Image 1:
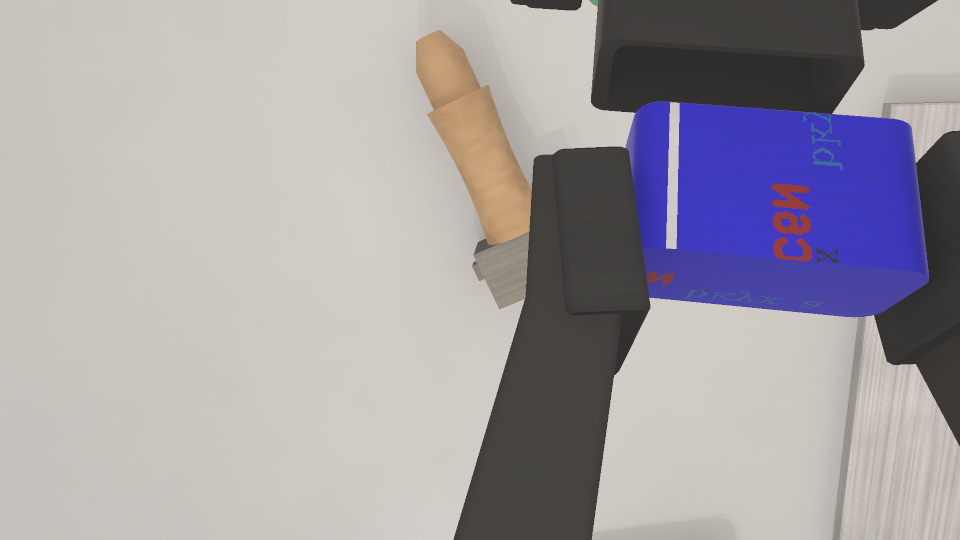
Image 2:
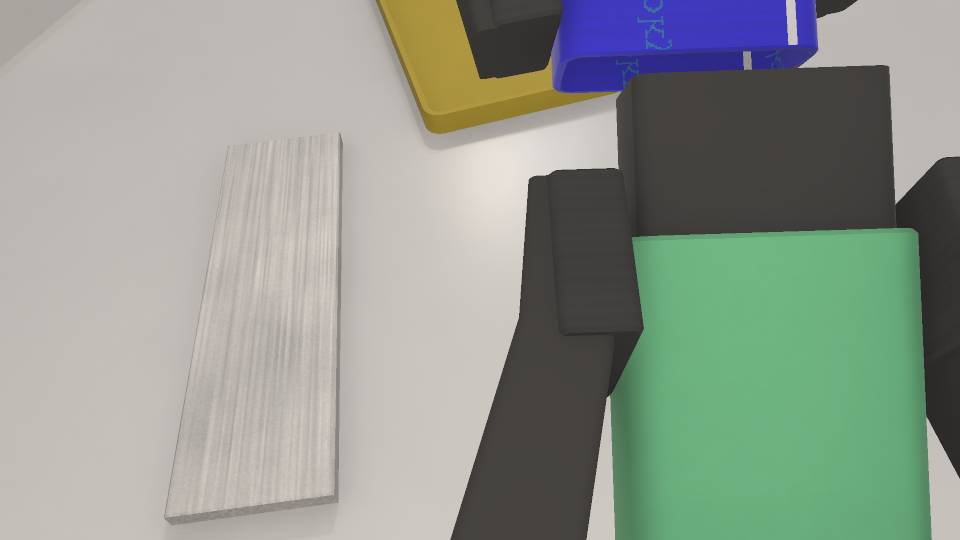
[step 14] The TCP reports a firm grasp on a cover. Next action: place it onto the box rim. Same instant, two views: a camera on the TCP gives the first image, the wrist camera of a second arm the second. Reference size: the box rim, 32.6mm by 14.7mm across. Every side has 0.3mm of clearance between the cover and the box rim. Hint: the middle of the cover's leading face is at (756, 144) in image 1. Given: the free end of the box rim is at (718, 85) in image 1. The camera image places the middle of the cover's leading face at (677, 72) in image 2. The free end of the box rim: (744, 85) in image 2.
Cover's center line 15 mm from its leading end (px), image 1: (759, 243)
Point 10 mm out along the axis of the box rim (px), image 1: (719, 148)
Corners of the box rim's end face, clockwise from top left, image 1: (601, 38), (871, 57), (822, 127), (589, 109)
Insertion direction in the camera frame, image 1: [0.12, -0.91, 0.39]
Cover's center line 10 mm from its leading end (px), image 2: (674, 4)
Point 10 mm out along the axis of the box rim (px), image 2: (741, 12)
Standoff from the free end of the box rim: 4.1 mm
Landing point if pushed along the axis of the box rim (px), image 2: (678, 100)
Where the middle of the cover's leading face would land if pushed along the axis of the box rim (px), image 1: (755, 120)
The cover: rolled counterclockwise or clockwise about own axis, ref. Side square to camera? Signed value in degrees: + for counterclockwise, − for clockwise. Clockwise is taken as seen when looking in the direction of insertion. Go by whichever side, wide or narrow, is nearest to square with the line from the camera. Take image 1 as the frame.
-18
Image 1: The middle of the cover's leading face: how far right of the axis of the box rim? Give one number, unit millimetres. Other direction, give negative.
4.7
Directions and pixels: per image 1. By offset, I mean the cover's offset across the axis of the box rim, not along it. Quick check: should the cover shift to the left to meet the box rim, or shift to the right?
It should shift to the left.
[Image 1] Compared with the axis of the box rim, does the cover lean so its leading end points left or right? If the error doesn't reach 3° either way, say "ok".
ok
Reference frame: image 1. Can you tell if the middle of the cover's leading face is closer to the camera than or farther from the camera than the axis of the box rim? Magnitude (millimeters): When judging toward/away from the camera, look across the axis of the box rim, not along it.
8.6 mm farther
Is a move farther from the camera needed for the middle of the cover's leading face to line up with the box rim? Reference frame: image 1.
No
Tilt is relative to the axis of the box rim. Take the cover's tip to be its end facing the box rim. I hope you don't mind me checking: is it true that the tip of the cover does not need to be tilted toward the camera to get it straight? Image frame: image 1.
Yes
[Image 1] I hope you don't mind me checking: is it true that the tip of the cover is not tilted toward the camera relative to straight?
No
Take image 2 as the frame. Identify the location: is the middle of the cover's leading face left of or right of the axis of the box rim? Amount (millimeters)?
8.8 mm left
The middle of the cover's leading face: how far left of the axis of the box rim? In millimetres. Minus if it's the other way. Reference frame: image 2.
8.8
